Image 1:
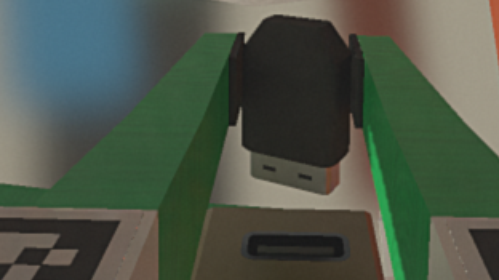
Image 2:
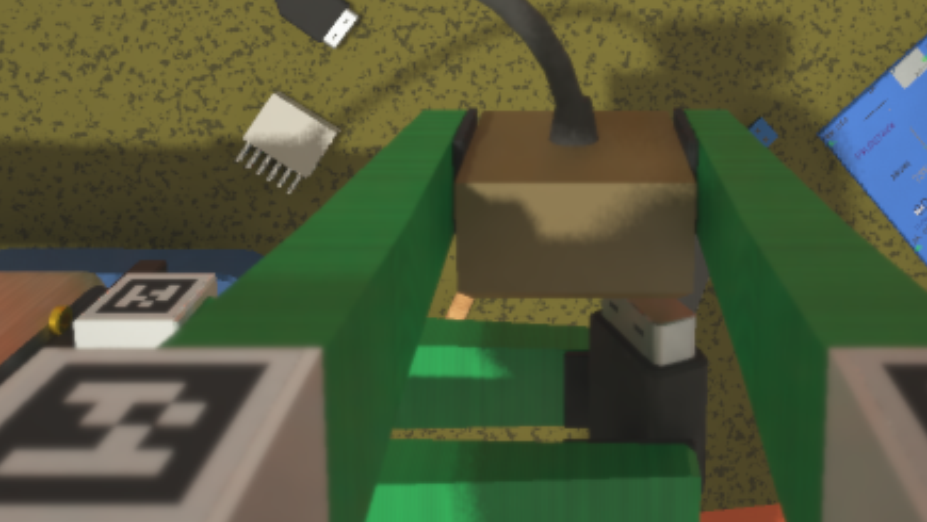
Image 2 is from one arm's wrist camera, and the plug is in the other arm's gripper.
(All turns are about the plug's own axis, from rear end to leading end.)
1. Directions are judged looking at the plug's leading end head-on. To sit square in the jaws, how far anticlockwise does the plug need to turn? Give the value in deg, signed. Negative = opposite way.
-25

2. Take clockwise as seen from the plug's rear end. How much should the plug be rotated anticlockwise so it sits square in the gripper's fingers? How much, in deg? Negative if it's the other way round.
+25

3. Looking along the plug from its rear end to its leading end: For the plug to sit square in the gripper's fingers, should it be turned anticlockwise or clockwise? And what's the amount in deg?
25° anticlockwise
